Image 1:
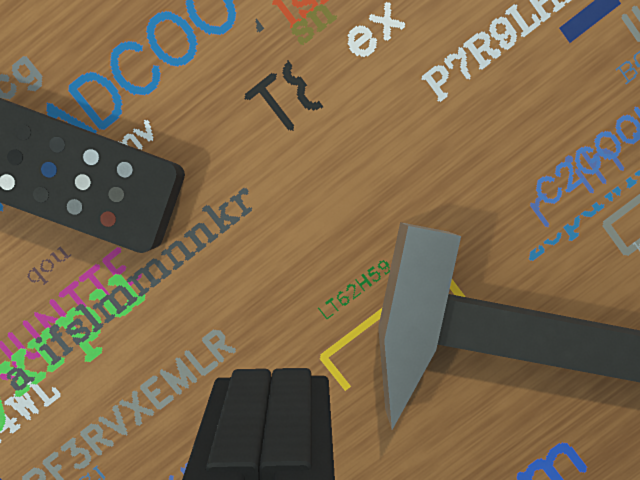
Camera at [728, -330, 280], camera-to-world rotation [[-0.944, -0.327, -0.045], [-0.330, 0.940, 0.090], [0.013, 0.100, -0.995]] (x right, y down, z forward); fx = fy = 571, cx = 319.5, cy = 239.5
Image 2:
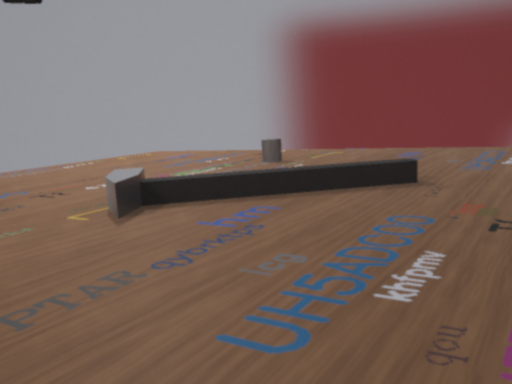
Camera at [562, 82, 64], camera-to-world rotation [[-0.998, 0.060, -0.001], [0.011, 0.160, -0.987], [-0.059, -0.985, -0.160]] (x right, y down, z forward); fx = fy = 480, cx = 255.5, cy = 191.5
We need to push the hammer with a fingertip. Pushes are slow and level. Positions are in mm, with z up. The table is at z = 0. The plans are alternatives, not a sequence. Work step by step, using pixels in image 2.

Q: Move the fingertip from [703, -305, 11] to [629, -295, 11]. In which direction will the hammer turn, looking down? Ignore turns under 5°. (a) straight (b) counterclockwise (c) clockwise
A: Center of mass: [147, 187]
Path: [81, 190] to [170, 187]
Looking along the push, its line passes 5 mm left of the center of mass.
Pushing on the left turns it clockwise.
Answer: c

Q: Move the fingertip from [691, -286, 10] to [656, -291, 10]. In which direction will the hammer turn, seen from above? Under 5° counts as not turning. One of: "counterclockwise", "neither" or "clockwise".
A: Center of mass: [147, 187]
Path: [88, 194] to [135, 190]
The line of the push goes through the center of mass.
That leaves almost no lever to turn it.
Answer: neither

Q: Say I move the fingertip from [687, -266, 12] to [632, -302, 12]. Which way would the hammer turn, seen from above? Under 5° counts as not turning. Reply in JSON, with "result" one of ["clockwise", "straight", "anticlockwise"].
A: Center of mass: [147, 187]
Path: [84, 196] to [168, 184]
Looking along the push, its line passes 1 mm left of the center of mass.
That leaves almost no lever to turn it.
Answer: {"result": "straight"}
